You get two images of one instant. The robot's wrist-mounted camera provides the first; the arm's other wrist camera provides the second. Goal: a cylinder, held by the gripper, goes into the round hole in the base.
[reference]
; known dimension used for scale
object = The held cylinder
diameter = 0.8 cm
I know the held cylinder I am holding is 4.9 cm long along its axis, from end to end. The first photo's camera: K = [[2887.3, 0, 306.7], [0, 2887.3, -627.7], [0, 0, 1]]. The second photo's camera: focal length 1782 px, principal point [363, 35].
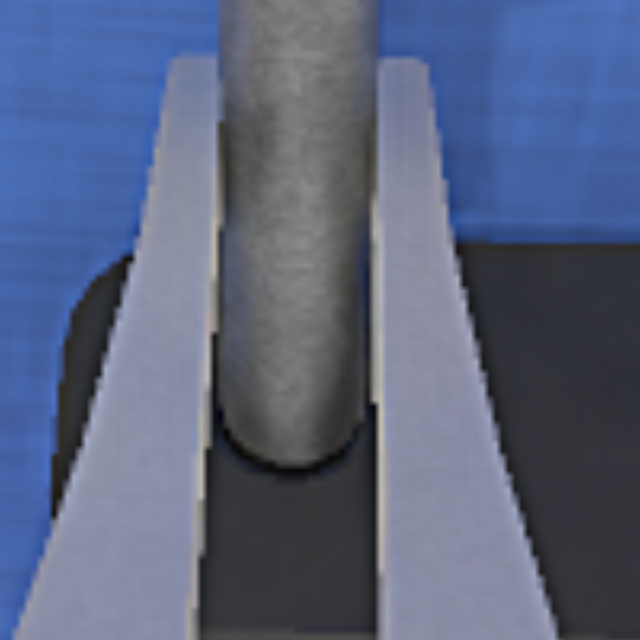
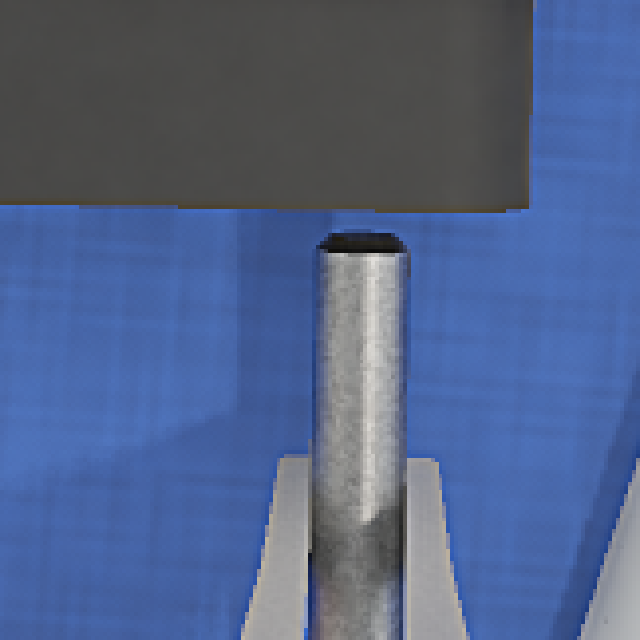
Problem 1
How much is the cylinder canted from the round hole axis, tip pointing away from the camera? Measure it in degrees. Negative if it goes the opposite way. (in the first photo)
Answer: 0.0

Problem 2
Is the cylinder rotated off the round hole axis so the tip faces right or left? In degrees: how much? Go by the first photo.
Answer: 0.0 degrees

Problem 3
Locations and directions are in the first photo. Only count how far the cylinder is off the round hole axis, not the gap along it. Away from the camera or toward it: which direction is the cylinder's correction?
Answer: Away from the camera.

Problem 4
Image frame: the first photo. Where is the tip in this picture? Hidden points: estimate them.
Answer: [292, 410]

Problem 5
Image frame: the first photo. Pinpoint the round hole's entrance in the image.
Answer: [291, 400]

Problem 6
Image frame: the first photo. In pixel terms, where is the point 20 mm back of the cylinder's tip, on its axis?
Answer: [296, 201]

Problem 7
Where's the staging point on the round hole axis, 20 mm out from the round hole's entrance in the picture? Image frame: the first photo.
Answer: [295, 196]

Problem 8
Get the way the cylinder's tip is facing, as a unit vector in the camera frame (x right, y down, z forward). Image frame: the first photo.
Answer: [-0.01, 0.77, 0.63]

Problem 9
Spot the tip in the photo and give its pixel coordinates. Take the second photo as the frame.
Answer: [362, 235]

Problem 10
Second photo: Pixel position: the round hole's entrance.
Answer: [364, 197]

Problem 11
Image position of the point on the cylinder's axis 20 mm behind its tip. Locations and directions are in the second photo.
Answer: [358, 473]

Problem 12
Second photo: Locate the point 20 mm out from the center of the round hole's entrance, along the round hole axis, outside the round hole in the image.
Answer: [359, 431]

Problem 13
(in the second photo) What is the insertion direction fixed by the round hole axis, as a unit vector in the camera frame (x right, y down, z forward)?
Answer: [0.02, -1.00, 0.01]

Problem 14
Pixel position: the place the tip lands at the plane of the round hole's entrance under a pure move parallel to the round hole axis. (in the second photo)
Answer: [363, 199]

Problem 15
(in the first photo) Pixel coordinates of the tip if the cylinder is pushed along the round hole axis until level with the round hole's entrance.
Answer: [291, 438]
